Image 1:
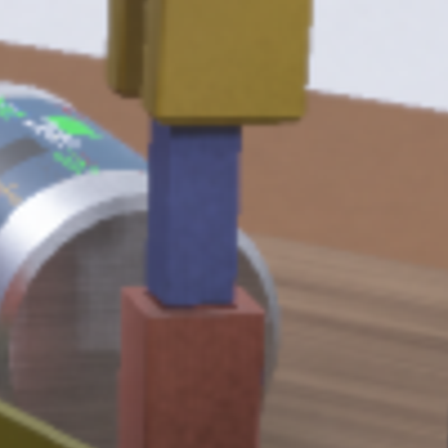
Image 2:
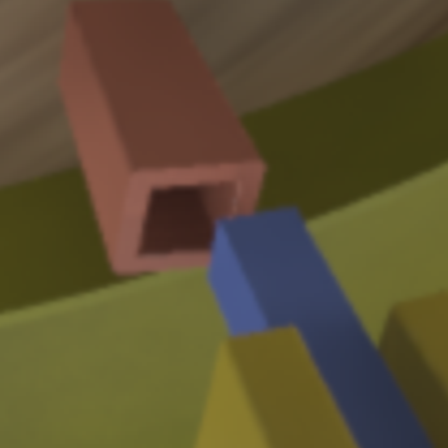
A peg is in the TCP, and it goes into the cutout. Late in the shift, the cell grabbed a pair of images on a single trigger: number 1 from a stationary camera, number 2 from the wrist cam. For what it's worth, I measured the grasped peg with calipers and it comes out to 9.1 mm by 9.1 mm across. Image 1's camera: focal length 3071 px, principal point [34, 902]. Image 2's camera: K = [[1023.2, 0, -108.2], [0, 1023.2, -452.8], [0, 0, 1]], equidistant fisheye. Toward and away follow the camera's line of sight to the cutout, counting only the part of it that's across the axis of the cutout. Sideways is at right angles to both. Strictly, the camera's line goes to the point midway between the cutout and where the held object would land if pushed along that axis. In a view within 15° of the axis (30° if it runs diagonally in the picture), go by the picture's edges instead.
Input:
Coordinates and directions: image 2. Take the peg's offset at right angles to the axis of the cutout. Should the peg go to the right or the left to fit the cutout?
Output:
It should go to the left.
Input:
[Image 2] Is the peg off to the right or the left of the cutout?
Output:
It's off to the right.
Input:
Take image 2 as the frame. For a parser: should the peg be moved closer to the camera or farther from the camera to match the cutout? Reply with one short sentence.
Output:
It should be moved closer to the camera.
